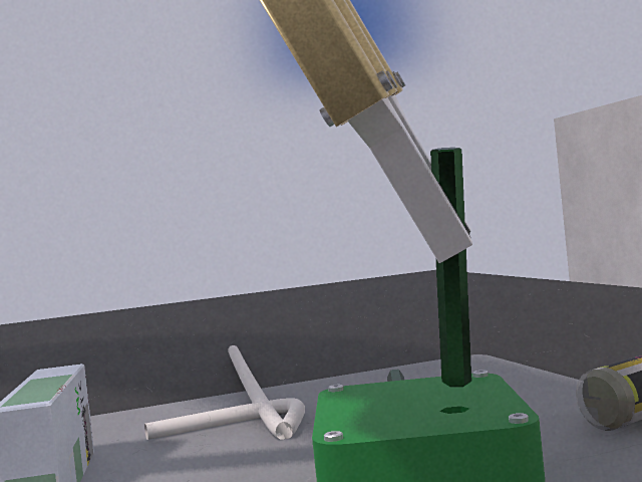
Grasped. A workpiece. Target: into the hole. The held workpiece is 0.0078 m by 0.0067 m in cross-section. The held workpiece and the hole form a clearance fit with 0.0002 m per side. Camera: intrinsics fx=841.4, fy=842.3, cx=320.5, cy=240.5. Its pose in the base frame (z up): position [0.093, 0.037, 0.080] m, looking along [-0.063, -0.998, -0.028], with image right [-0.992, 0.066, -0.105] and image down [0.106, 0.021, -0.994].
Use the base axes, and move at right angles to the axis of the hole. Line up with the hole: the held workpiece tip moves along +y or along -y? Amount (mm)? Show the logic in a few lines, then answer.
Move right ≈ -1.2 mm, along [-0.98, 0.20, 0.00]
Move farther from the camera ≈ 3.4 mm, along [-0.20, -0.98, 0.00]
y: -1.2 × 0.2 + 3.4 × -0.98 = -3.6 mm
=> -y, 3.6 mm
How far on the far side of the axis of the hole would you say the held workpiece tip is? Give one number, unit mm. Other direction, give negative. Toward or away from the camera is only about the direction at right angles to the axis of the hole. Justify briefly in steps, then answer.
Tip at (456, 383), hole at (454, 409)
Gap along the axis ≈ 7.8 mm
Pushed straight in, it lands at (459, 412)
Its miss has a component of 3.2 px closer to the camera
Scale that way ≈ 0.93 px/mm
Offset = 3.2 / 0.93 = 3.4 mm
=> -3.4
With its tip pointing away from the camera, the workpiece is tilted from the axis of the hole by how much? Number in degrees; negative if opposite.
8
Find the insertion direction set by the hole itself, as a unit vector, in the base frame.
[0.00, 0.00, -1.00]
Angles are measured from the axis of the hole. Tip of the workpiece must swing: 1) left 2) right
2
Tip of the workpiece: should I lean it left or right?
Right.
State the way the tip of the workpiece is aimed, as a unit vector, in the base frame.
[0.02, -0.15, -0.99]
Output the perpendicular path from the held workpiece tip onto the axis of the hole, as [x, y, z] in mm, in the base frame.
[0.5, -3.6, 0.0]
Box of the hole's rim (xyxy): [440, 406, 469, 413]
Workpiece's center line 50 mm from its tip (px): (448, 192)
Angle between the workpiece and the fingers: 27°
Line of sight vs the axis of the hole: 76°
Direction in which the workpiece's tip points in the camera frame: [0.07, 0.98, 0.18]
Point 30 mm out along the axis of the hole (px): (443, 297)
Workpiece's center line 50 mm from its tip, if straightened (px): (437, 192)
